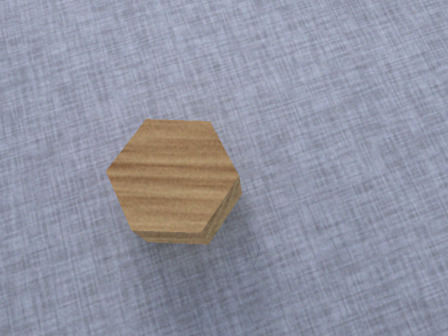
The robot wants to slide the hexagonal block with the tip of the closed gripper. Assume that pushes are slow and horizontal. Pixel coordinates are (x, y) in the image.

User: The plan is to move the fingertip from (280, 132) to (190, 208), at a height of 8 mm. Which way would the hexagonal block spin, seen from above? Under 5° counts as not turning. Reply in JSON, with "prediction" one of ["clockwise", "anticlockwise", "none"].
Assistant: {"prediction": "clockwise"}
